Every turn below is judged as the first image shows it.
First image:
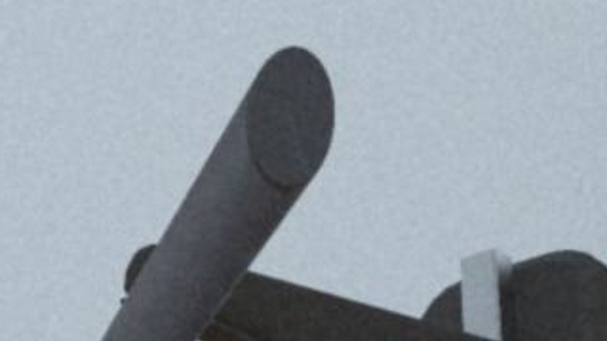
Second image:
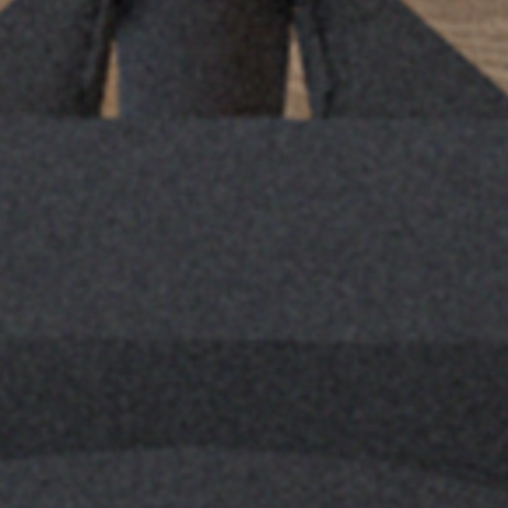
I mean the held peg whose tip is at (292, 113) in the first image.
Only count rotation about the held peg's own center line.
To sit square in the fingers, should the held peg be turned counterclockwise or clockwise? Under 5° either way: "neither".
counterclockwise
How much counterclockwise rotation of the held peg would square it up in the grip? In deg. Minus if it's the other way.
7.1
